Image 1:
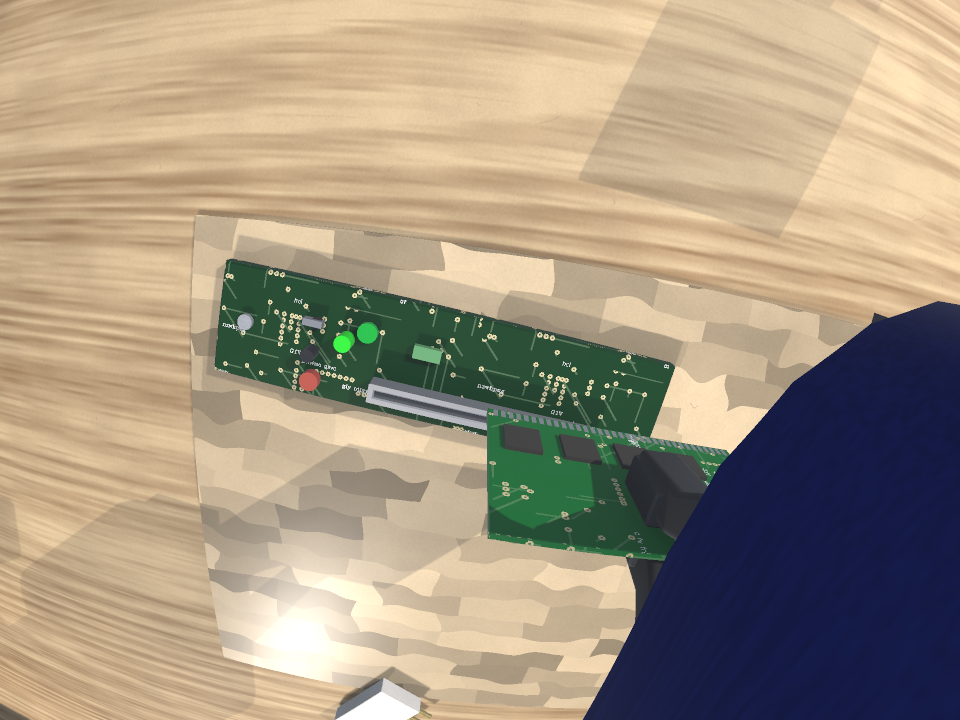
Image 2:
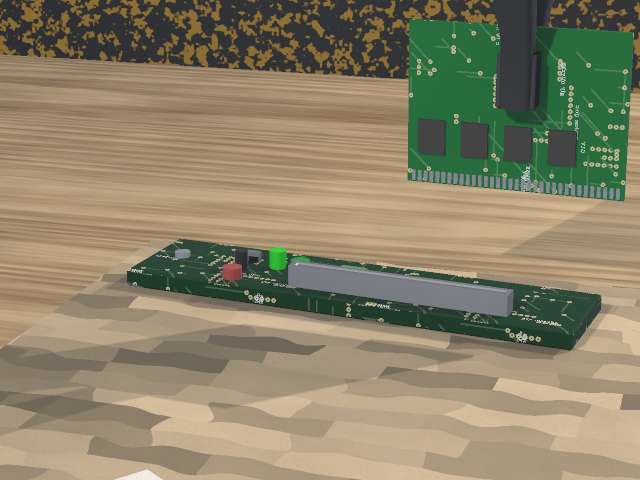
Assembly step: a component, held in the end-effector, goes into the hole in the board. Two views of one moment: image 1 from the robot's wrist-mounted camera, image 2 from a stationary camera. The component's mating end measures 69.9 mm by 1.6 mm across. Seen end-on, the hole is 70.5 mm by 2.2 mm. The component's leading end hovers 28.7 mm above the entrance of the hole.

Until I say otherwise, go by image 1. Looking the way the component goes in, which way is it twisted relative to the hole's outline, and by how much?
Counterclockwise, 2°
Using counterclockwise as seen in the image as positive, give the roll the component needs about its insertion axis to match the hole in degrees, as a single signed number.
-2
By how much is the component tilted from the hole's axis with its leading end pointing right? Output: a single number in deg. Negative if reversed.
1
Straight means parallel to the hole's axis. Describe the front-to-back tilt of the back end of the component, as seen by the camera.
Leaning away from the camera
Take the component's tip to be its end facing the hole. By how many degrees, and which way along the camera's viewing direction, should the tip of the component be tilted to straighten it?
2° away from the camera
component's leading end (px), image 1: x=614, y=433
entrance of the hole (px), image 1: x=482, y=419
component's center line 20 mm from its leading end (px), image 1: x=633, y=471
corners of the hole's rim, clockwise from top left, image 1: x=376, y=391, x=585, y=439, x=583, y=444, x=375, y=398
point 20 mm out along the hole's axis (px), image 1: x=482, y=447
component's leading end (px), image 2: x=513, y=190
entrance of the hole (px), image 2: x=398, y=277
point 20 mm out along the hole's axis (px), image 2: x=399, y=217
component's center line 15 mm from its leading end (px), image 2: x=515, y=144
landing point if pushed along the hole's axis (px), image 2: x=510, y=275
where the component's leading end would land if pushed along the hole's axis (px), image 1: x=593, y=396
